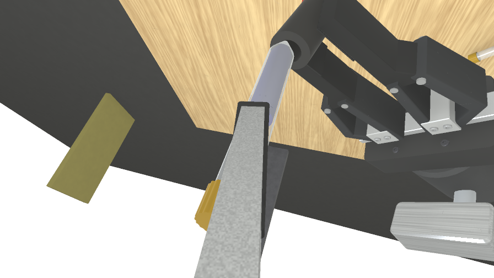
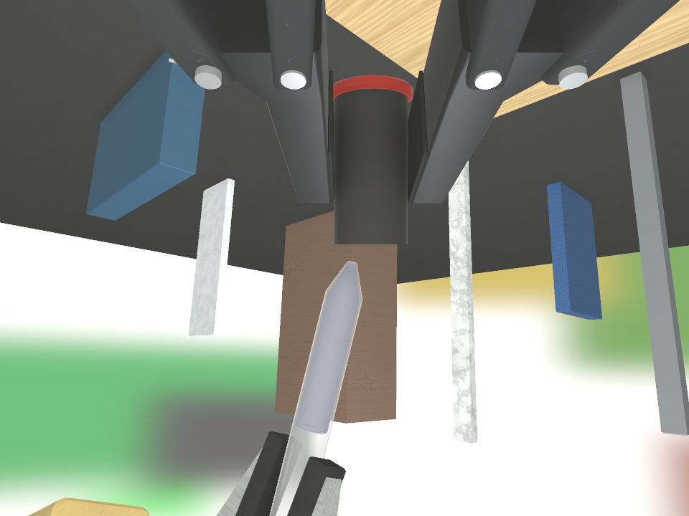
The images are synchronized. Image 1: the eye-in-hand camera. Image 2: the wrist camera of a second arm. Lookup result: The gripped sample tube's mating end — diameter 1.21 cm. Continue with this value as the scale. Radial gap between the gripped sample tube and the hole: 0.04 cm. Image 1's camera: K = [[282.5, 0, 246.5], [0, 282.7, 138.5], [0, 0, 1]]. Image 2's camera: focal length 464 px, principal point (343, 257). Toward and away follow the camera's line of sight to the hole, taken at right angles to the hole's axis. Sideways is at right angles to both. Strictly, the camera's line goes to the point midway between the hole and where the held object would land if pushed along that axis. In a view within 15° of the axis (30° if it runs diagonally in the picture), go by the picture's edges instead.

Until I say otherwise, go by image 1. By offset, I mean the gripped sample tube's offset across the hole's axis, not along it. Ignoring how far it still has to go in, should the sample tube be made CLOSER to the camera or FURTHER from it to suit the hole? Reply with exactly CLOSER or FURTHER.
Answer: FURTHER

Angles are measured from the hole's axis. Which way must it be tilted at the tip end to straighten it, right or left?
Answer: right

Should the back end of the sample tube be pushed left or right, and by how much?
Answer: Left, 10°

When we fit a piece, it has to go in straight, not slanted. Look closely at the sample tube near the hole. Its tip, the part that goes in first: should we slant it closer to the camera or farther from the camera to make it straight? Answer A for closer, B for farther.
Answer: A

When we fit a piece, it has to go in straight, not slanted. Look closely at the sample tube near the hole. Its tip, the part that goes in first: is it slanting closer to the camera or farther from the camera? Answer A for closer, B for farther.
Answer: B
